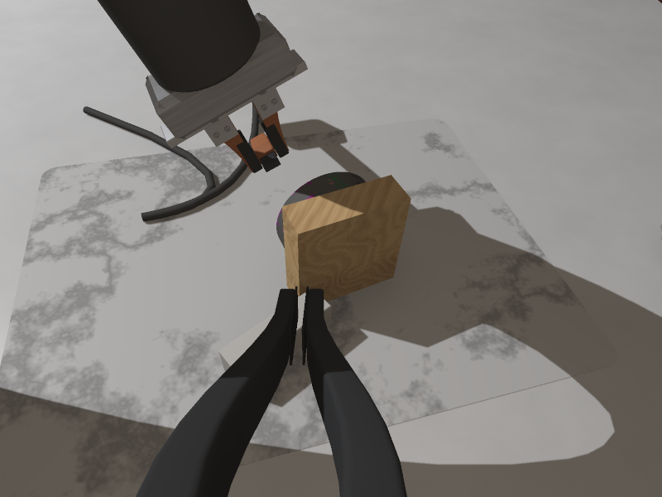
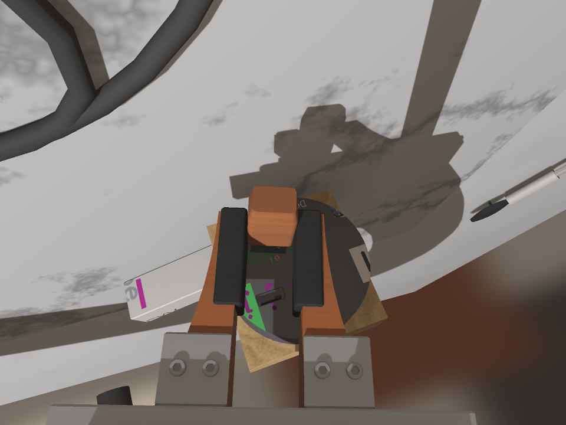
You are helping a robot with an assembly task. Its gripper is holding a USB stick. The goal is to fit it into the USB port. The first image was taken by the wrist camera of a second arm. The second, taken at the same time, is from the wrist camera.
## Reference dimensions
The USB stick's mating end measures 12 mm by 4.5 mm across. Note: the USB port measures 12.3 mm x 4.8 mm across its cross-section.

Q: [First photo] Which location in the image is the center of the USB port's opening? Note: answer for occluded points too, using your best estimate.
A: [301, 208]

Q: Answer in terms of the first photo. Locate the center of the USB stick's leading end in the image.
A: [272, 166]

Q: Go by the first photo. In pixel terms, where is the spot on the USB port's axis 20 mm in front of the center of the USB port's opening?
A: [289, 189]

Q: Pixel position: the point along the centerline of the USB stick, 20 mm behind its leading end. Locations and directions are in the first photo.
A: [264, 150]

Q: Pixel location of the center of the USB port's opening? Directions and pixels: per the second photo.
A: [270, 296]

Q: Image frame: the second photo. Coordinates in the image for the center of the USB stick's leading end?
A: [268, 247]

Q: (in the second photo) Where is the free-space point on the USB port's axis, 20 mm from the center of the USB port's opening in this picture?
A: [271, 284]

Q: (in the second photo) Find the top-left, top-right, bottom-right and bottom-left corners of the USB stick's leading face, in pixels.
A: [250, 240], [285, 241], [285, 253], [250, 252]

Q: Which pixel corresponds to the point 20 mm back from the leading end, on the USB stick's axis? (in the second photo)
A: [271, 222]

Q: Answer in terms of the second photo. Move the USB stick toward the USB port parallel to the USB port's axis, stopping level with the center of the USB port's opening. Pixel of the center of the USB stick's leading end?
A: [267, 287]

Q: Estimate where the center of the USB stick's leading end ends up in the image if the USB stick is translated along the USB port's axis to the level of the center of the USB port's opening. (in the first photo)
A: [300, 214]

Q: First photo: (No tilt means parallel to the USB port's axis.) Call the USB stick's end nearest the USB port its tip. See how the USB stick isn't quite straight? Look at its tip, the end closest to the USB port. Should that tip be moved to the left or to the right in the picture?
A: Right

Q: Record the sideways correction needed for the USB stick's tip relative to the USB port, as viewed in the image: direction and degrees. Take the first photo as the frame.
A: Right, 2°

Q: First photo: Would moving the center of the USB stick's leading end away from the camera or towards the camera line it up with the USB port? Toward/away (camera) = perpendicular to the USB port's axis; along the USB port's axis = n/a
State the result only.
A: towards

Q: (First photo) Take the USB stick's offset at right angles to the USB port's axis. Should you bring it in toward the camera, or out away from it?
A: In toward the camera

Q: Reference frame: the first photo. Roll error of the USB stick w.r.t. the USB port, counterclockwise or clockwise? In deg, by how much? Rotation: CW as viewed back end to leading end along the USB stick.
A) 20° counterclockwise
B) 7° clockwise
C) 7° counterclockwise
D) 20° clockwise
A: D

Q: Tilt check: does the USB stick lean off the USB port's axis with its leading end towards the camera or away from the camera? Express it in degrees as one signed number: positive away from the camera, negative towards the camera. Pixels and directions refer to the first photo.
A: -1

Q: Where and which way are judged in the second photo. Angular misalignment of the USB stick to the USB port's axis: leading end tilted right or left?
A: left

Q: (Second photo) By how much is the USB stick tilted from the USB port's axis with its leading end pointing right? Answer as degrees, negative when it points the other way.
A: -2
